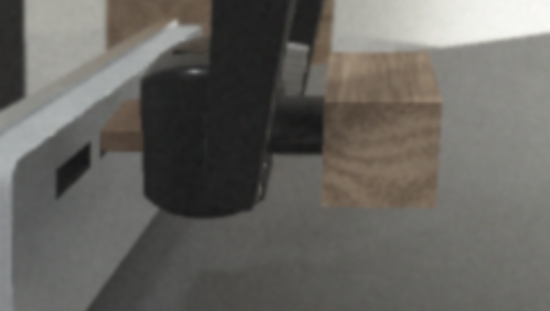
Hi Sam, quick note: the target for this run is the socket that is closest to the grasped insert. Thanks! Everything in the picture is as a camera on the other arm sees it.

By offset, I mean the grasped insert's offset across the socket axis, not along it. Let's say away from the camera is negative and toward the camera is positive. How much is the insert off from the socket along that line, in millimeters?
+4 mm

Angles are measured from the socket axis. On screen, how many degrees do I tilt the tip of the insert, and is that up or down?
3°, up

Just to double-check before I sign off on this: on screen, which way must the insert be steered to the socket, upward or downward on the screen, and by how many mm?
Downward, 11 mm

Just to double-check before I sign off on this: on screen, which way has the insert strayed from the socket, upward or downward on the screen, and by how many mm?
Upward, 11 mm
